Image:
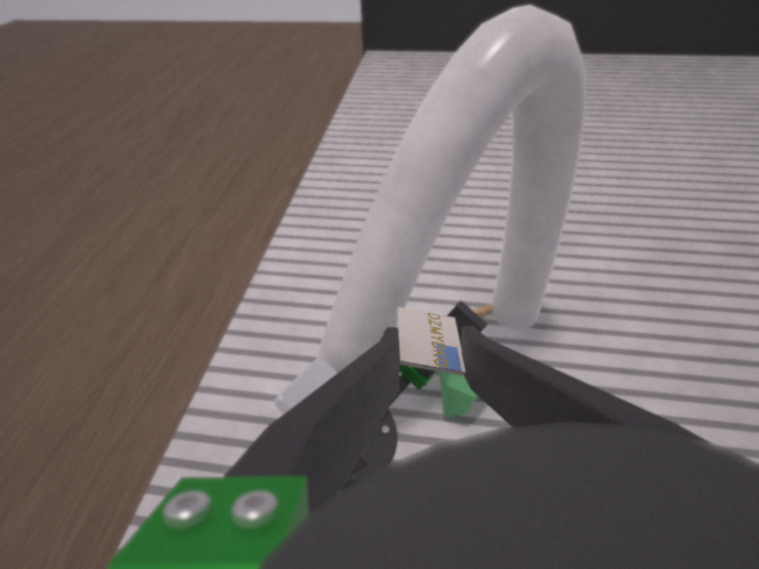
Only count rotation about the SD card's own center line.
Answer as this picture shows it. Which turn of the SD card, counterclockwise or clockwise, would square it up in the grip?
counterclockwise

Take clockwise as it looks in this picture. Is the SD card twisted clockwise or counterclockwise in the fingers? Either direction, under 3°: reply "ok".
clockwise

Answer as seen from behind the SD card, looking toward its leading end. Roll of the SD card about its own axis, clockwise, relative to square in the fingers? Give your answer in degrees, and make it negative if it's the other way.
14.4
